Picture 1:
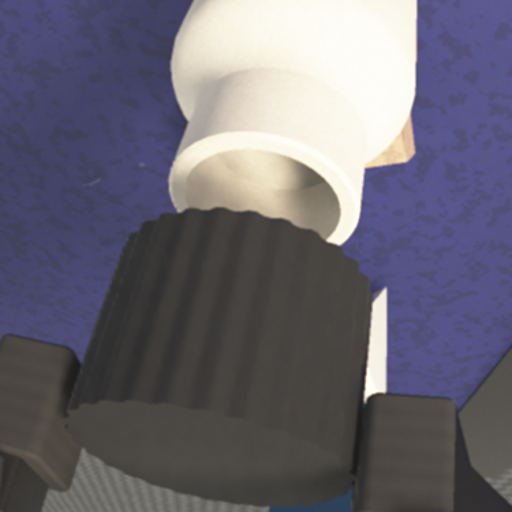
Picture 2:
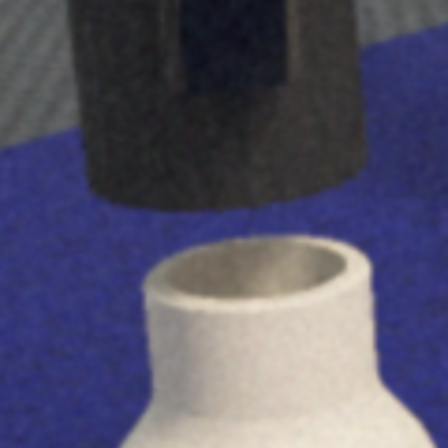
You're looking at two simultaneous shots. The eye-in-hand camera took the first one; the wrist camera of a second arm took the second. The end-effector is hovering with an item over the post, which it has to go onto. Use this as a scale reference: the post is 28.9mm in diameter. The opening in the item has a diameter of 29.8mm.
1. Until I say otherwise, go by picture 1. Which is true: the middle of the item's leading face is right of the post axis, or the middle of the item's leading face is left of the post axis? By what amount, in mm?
right, 0.4 mm
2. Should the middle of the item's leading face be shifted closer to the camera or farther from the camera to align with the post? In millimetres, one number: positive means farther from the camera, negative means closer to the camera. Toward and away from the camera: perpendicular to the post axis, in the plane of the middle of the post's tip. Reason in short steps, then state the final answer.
Picture 1: leading end at (244, 289), post at (261, 205)
Picture 2: leading end at (227, 170), post at (256, 269)
Let g be the gap along the axis, d the offset away from picture 1's camera, and s the offset to the right in picture 1
s ≈ 0.4 mm
In picture 1 it looks 12.0 mm out along the axis: 0.77 g + 0.64 d = 12.0
In picture 2 it looks -2.6 mm across the axis (right is positive): -0.99 d - 0.11 s = -2.6
Solving: g = 13.4 mm, d = 2.6 mm
So: -2.6
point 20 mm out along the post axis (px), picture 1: (234, 319)
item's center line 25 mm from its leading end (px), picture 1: (208, 455)
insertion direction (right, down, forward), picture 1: [0.13, -0.63, 0.76]
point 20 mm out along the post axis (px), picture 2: (244, 118)
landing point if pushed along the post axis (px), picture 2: (236, 271)
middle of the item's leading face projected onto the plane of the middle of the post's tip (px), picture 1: (261, 216)
